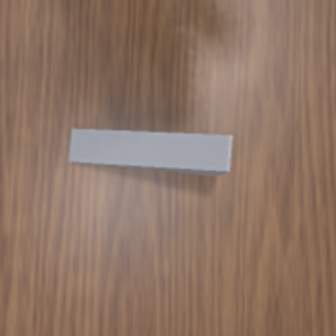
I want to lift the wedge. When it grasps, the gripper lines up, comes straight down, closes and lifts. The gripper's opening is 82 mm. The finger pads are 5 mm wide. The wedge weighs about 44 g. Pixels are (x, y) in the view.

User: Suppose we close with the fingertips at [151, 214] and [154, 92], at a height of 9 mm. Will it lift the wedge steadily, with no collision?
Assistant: Yes
